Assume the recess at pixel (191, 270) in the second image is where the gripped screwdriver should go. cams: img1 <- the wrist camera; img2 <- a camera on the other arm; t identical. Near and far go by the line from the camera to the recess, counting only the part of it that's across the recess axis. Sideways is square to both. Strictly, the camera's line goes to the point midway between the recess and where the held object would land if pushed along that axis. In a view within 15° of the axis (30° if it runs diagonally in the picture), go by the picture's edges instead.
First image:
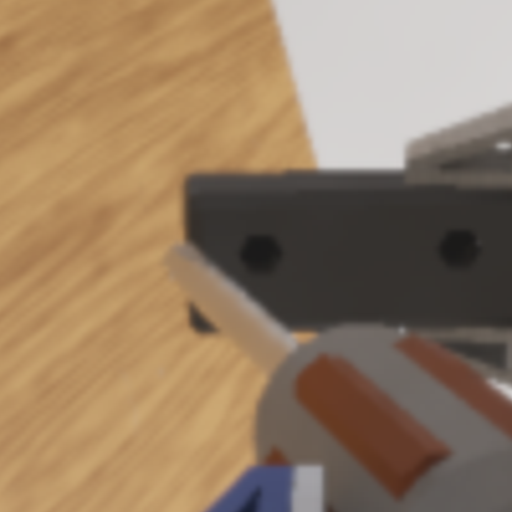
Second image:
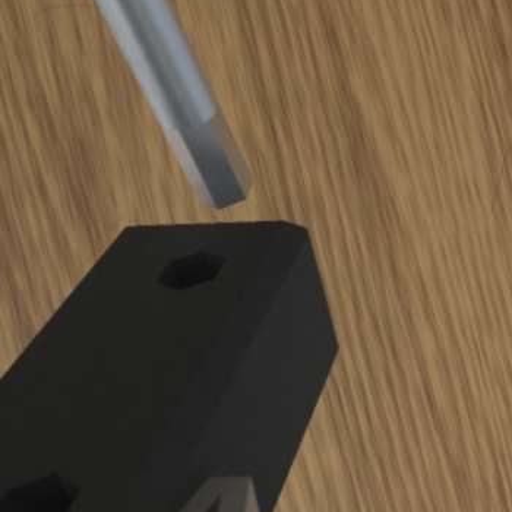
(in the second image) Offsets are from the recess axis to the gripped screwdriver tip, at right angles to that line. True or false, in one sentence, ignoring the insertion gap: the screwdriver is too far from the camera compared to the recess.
True, it is too far from the camera.

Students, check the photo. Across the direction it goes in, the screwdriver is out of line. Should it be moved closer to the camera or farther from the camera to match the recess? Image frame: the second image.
Closer

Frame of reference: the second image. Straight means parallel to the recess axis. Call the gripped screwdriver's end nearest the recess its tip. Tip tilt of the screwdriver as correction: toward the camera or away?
As correction, the tip should be tilted 10° toward the camera.

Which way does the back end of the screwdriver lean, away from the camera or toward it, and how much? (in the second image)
Toward the camera, 10 degrees.

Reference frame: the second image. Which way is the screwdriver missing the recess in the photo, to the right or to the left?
It's missing it to the right.

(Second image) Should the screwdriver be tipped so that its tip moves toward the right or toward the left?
Its tip should move toward the left.

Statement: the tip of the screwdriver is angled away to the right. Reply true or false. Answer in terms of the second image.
true

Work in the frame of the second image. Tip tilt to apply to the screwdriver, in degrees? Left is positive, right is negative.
+6°
